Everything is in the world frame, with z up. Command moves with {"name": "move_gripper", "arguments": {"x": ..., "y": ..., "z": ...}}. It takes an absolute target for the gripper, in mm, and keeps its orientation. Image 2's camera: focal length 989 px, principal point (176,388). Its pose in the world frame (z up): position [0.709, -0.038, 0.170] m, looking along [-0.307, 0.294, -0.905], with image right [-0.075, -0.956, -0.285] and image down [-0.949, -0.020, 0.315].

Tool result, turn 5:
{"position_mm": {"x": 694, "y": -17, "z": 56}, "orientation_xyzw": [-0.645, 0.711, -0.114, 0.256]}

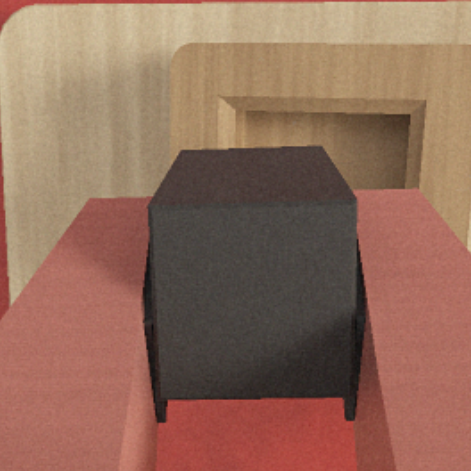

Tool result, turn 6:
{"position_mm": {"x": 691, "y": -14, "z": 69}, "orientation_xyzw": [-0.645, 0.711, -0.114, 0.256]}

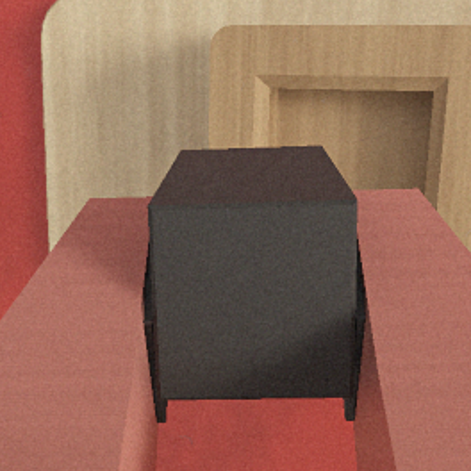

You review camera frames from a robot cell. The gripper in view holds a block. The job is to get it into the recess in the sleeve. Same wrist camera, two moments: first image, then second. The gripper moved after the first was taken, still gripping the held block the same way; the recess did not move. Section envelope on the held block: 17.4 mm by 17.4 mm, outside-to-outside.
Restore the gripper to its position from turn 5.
{"name": "move_gripper", "arguments": {"x": 694, "y": -17, "z": 56}}
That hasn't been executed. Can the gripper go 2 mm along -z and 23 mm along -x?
{"name": "move_gripper", "arguments": {"x": 668, "y": -14, "z": 67}}
